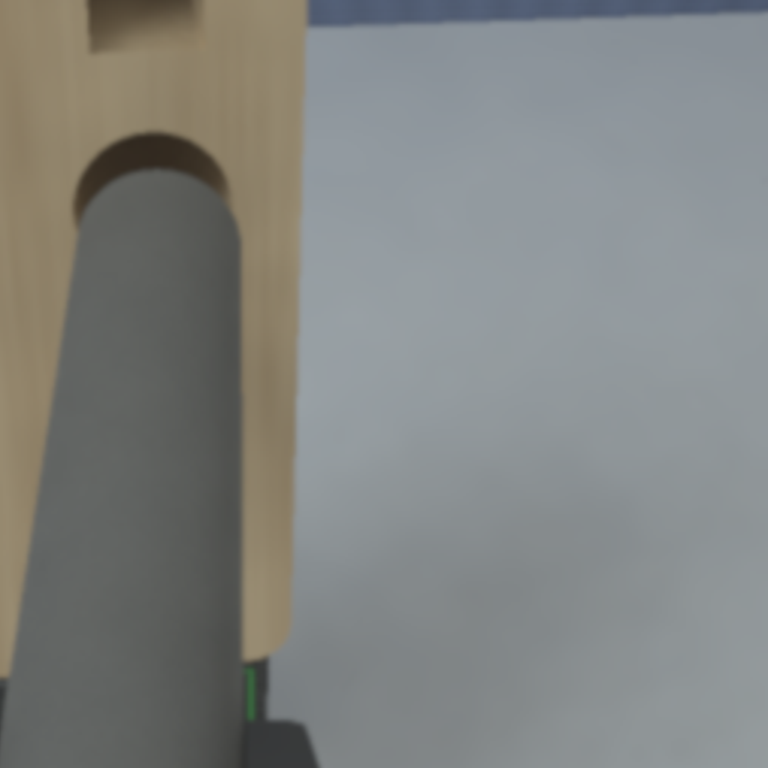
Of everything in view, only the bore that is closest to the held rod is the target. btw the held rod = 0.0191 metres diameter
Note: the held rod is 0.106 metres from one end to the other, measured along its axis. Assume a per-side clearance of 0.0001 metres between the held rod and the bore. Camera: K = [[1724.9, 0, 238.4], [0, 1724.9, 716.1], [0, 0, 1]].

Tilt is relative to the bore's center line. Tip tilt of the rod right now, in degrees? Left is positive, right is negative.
-6°
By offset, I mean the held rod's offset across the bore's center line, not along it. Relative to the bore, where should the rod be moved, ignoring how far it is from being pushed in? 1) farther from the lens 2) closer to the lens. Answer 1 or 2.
1
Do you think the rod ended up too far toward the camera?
Yes
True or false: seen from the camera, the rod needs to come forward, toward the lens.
False
